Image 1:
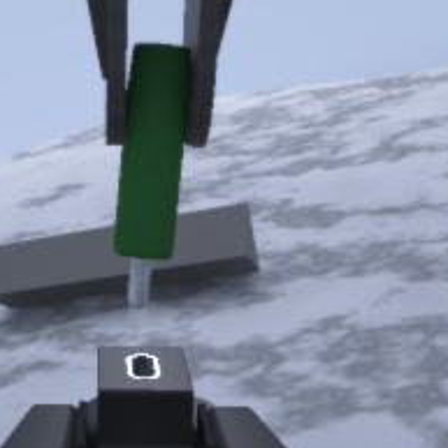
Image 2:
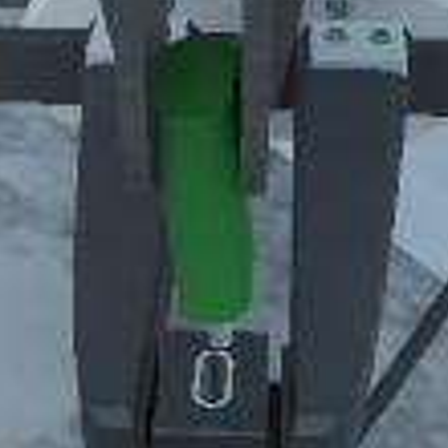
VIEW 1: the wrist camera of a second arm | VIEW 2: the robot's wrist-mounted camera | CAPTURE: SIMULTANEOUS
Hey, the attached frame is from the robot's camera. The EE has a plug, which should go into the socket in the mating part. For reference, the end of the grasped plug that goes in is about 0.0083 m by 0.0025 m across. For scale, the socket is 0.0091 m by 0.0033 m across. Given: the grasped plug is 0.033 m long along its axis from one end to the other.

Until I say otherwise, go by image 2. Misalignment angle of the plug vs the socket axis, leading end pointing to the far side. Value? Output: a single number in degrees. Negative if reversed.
7
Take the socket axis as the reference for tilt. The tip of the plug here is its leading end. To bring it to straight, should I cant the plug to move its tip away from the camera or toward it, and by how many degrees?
Tip toward the camera, 7°
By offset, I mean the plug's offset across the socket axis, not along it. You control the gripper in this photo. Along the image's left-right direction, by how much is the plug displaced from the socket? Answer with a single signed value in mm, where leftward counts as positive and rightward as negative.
-1 mm
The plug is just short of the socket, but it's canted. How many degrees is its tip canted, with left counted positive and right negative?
-5°
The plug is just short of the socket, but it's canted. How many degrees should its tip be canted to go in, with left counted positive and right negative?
+5°
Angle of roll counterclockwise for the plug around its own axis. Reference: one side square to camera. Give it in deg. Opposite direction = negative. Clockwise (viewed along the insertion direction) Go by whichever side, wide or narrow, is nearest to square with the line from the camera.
-7
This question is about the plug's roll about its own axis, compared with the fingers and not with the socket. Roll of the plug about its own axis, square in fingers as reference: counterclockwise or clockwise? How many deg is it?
0 deg
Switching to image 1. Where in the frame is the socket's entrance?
[143, 366]
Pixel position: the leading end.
[137, 303]
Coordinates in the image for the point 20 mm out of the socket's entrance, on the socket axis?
[146, 226]
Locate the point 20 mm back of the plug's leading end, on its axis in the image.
[151, 156]
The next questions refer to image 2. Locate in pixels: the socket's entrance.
[213, 378]
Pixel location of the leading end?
[222, 323]
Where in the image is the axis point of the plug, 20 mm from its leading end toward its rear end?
[207, 186]
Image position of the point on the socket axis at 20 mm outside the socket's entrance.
[213, 239]
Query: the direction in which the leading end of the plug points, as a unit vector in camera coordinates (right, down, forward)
[0.08, 0.71, 0.70]
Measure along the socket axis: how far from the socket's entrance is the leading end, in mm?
9 mm
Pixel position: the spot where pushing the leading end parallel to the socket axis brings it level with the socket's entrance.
[221, 382]
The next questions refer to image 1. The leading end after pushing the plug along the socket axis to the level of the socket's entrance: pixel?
[135, 364]
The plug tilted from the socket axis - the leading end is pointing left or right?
left
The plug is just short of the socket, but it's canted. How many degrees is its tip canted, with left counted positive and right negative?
+4°
